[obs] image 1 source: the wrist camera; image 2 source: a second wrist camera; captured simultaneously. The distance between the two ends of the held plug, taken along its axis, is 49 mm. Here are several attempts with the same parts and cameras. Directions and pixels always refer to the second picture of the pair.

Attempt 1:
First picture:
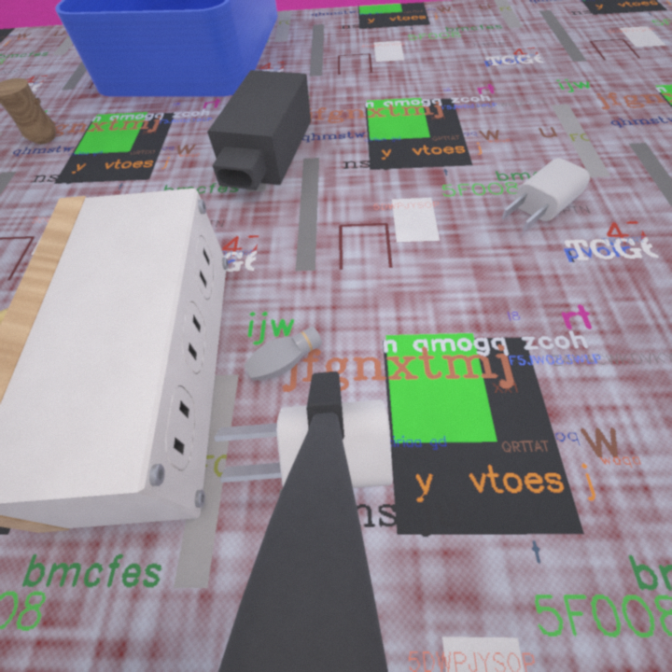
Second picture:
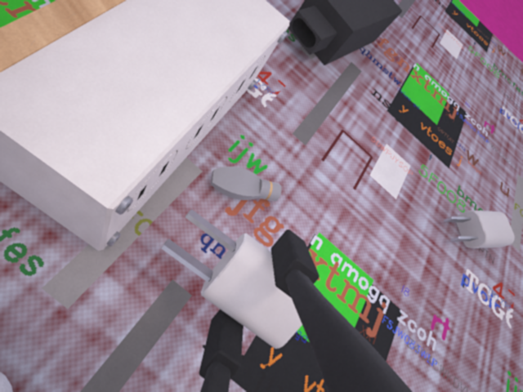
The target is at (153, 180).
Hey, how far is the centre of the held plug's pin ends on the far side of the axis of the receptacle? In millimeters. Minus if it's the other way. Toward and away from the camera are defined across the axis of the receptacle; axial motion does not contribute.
-14.7
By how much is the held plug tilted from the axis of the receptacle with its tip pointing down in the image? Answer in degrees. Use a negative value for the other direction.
0
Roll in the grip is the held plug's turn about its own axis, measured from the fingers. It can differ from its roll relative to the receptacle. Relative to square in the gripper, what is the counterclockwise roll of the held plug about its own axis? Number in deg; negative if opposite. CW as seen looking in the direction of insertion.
0
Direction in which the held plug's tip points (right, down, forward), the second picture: [-0.78, -0.61, -0.11]

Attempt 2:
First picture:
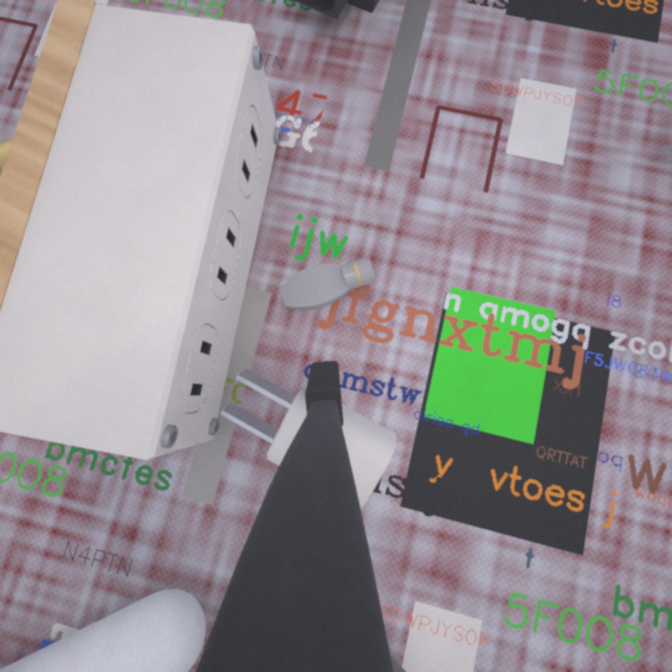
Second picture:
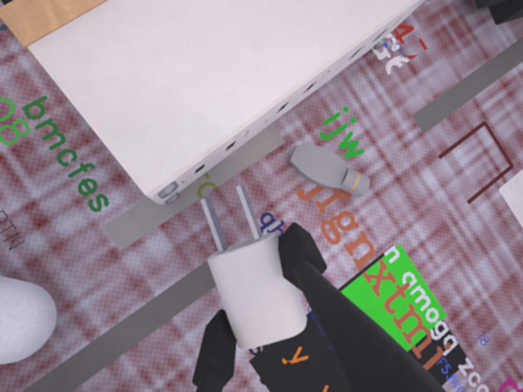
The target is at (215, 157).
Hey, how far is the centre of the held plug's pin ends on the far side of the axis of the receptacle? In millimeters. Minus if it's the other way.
1.3
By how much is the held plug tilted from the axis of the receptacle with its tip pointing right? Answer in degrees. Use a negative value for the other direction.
18
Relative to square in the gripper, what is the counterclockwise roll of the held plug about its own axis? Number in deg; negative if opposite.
0
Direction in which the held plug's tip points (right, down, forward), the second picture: [-0.34, -0.94, 0.02]

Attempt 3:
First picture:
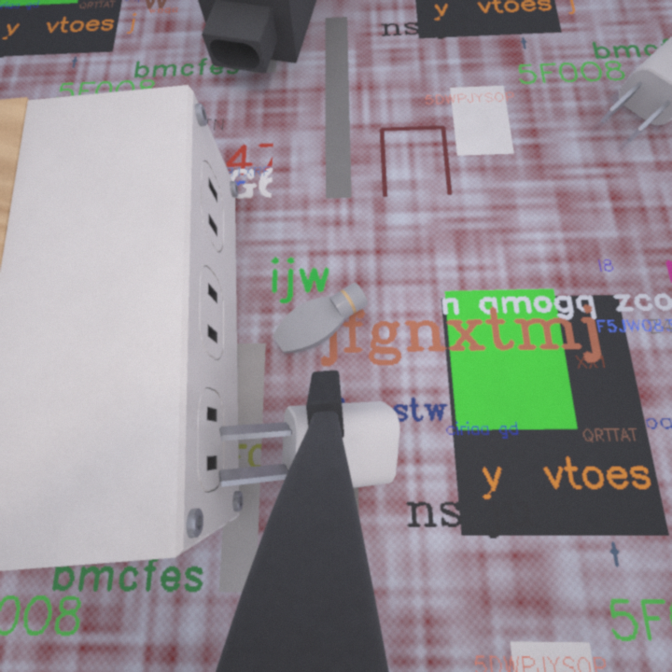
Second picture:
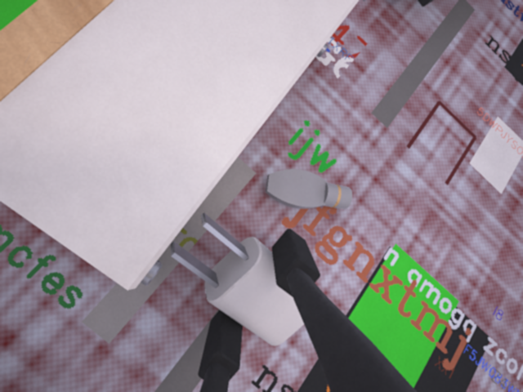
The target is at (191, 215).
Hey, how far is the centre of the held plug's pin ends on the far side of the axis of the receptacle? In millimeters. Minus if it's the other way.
-0.5
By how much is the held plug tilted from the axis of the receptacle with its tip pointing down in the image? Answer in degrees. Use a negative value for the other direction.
-2
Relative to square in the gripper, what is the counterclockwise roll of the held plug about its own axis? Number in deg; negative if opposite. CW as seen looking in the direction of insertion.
1
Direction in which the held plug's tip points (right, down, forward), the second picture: [-0.64, -0.63, -0.44]

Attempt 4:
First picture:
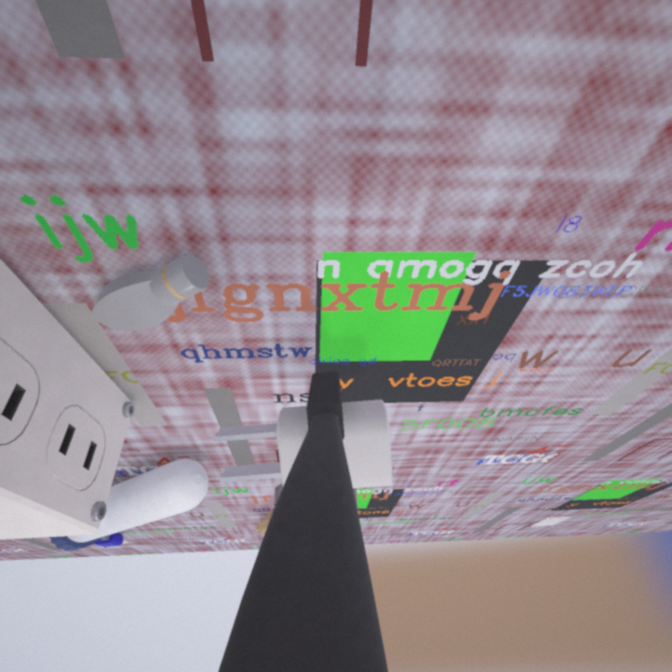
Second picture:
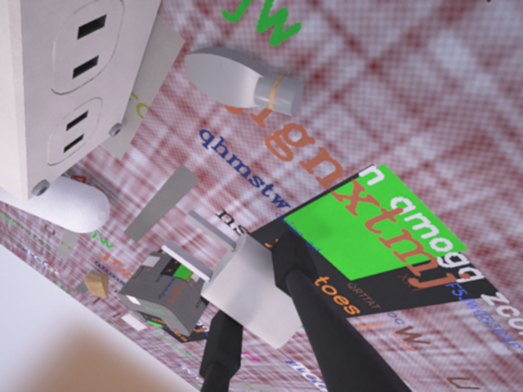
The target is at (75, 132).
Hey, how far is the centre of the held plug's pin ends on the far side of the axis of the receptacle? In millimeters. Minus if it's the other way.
-2.2
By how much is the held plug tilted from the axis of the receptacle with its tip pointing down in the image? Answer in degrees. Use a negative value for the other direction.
2
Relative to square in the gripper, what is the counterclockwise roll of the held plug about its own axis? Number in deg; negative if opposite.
0
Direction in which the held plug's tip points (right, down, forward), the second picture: [-0.78, -0.61, -0.11]

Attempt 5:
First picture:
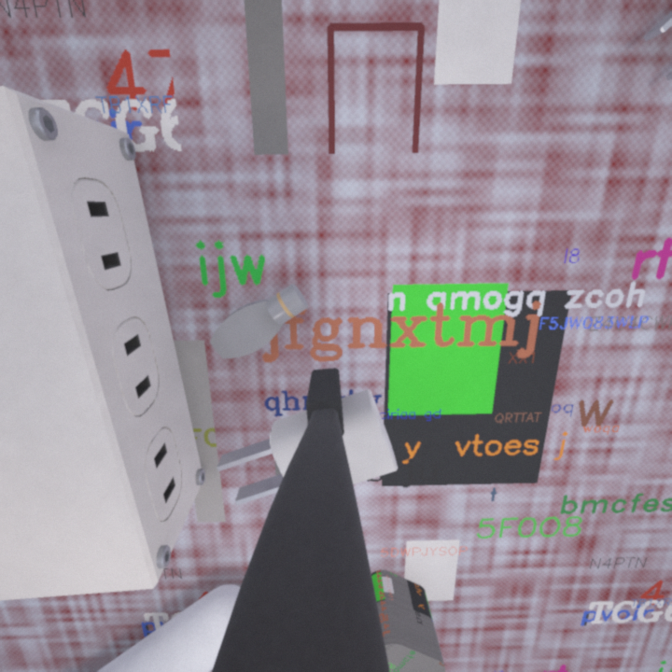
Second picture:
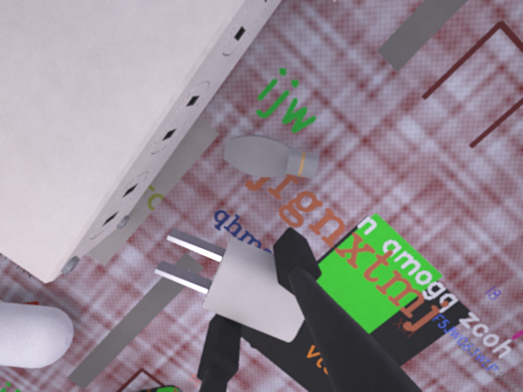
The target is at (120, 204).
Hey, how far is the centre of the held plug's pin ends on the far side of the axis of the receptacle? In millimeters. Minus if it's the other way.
-1.7
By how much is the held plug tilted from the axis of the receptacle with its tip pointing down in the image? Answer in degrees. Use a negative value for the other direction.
13
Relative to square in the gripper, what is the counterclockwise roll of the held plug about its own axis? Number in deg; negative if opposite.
7
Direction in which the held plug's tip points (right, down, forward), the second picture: [-0.92, -0.38, -0.03]

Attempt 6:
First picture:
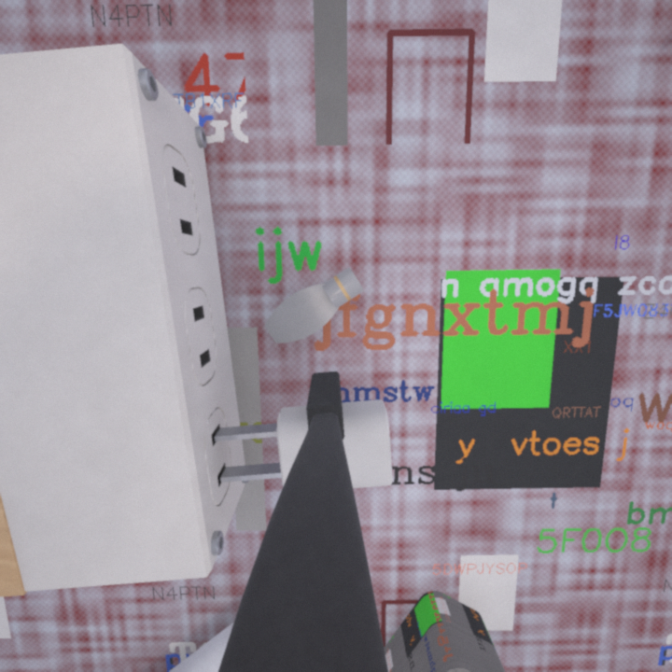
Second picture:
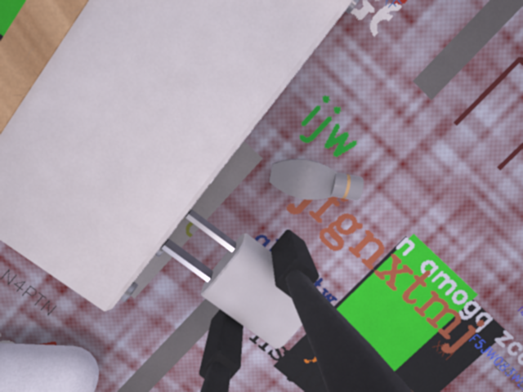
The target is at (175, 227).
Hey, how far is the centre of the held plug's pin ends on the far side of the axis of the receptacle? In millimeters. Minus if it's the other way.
0.0
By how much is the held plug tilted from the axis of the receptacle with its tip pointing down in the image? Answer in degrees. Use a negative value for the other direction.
0
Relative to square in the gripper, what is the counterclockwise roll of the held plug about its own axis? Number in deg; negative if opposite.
0
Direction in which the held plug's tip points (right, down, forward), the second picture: [-0.78, -0.61, -0.11]
